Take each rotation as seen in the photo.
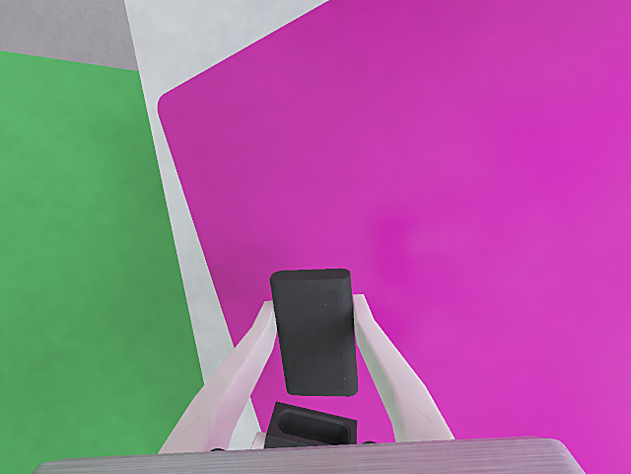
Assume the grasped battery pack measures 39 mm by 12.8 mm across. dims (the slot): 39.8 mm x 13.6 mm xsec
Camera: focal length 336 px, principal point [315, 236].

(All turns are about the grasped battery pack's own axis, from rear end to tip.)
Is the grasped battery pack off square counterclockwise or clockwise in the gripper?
Clockwise
